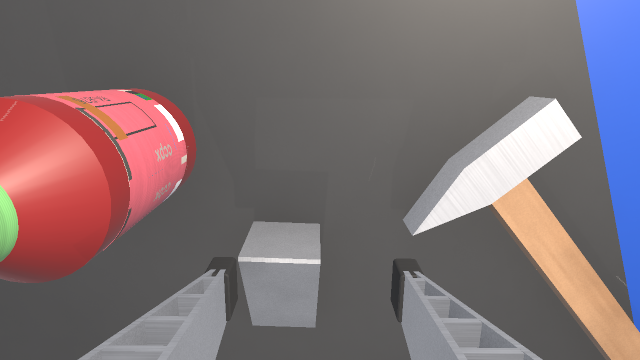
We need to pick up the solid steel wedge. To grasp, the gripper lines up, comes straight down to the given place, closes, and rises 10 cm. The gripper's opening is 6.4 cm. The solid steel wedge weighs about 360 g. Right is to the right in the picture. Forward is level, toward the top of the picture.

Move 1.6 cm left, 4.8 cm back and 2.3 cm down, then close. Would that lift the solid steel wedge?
No.
